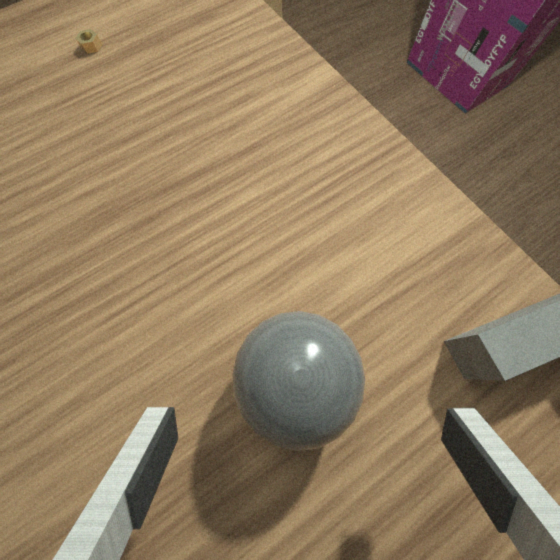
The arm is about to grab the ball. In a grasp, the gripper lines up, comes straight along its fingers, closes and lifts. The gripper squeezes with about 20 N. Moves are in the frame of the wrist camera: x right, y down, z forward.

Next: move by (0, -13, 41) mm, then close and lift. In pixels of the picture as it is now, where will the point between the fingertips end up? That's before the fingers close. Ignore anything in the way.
(301, 360)

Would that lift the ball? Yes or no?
Yes

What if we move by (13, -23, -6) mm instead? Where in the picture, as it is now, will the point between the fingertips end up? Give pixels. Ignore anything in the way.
(345, 368)

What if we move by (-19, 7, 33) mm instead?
(265, 405)

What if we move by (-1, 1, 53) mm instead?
(297, 378)

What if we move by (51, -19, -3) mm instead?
(445, 375)
